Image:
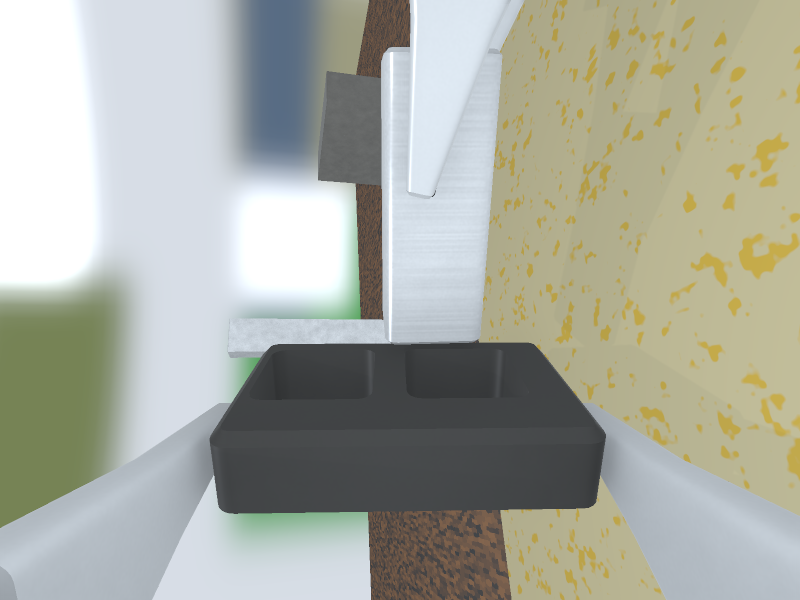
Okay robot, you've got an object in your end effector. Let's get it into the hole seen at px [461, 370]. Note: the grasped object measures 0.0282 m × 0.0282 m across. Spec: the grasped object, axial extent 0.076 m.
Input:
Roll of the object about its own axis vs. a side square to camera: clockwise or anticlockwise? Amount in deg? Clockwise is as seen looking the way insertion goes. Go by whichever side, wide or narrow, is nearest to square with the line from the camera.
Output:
8.0° anticlockwise
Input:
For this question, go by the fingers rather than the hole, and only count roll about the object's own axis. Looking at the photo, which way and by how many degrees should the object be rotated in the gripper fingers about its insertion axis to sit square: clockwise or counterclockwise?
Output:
clockwise, 14.6°
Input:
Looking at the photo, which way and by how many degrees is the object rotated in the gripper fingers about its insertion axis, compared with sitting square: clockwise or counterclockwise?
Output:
counterclockwise, 14.6°
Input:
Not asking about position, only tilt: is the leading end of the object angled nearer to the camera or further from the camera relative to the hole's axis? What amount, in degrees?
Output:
5.0° further
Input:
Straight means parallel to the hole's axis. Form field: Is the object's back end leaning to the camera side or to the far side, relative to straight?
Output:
The back end leans 5.0° to the camera side.
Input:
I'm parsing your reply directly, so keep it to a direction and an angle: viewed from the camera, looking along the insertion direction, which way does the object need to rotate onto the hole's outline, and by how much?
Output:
clockwise 2.8°
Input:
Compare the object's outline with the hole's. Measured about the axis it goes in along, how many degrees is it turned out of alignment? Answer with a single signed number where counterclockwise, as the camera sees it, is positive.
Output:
+2.8 degrees
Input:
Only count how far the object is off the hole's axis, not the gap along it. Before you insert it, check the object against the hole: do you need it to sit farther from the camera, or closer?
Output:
Closer
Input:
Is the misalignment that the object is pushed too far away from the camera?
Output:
Yes
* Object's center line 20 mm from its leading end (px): (430, 264)
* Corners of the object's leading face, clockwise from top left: (385, 309), (460, 308), (477, 342), (389, 344)
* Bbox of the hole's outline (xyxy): [403, 348, 532, 398]
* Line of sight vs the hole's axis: 64.8°
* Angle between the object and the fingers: 10.1°
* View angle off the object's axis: 65.2°
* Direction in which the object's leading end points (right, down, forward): [-0.01, 0.93, 0.37]
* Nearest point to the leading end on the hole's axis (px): (461, 366)
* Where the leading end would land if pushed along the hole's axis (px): (428, 328)
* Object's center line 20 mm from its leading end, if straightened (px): (429, 263)
